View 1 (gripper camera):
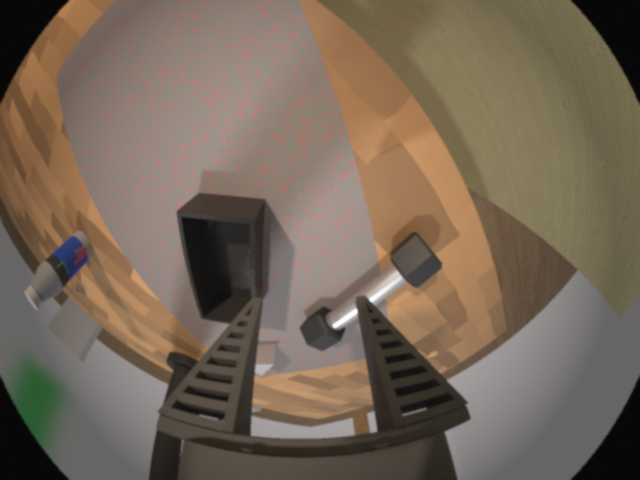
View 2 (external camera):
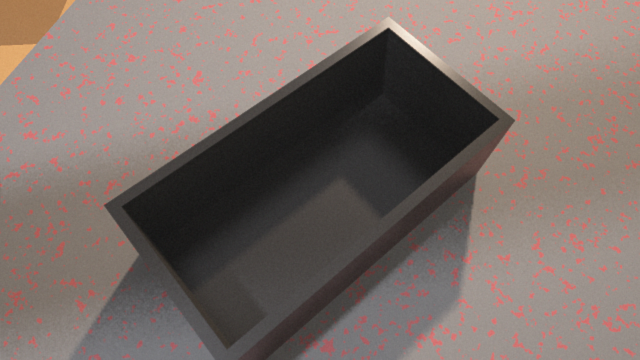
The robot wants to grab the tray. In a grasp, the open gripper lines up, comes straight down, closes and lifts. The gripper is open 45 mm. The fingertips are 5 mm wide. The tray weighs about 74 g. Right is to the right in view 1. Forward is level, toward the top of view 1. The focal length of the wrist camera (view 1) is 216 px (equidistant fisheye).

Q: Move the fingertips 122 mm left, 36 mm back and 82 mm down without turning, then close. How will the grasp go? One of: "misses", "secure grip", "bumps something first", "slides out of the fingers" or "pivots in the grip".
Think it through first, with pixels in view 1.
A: Open fingertips: (168, 260) and (204, 261)
Their height above the table: 25 mm
Way in: clear.
The fingers overlap it by 17 mm from their tips.
Width at the pads: 3 mm
Once gripped, the pads press on it head-on.
Weight: about 74 g
Center of mass: (228, 263), 31 mm horizontally from the middle of where it's gripped
The pads can hold that.
Answer: secure grip

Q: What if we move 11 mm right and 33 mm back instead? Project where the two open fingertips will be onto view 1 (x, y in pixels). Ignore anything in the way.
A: (290, 338) and (366, 334)

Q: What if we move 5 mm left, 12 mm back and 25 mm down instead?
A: (263, 284) and (337, 283)

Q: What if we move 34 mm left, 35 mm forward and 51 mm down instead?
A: (216, 198) and (287, 195)

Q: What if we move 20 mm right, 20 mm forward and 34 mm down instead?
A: (302, 228) and (381, 228)
